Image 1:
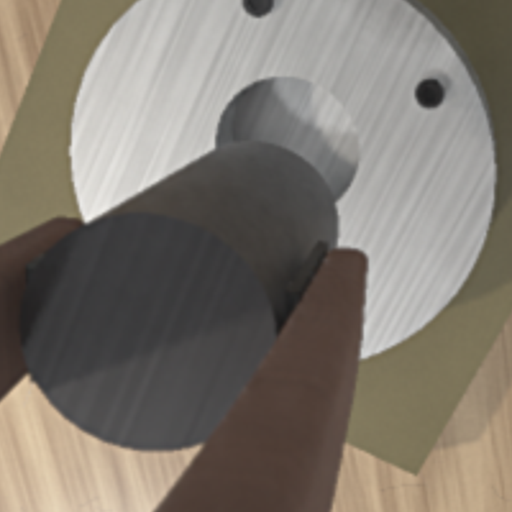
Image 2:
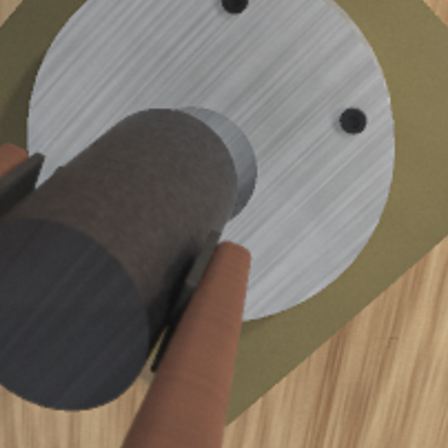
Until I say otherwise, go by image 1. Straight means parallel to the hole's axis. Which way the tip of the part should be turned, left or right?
It should be turned to the right.

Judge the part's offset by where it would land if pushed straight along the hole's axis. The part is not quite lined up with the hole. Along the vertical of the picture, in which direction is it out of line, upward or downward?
Downward

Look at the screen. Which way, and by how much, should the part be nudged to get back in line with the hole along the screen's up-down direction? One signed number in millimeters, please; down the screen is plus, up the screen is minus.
-6 mm

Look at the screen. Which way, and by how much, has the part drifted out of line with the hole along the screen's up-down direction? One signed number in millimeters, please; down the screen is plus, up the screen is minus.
+6 mm

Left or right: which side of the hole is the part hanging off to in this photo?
right

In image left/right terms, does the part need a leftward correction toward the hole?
Yes

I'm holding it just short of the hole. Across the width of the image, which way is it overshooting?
To the right.

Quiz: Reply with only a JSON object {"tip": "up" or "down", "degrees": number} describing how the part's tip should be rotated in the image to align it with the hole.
{"tip": "up", "degrees": 3}

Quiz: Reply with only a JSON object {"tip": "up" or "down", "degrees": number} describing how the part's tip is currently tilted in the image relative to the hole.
{"tip": "down", "degrees": 3}
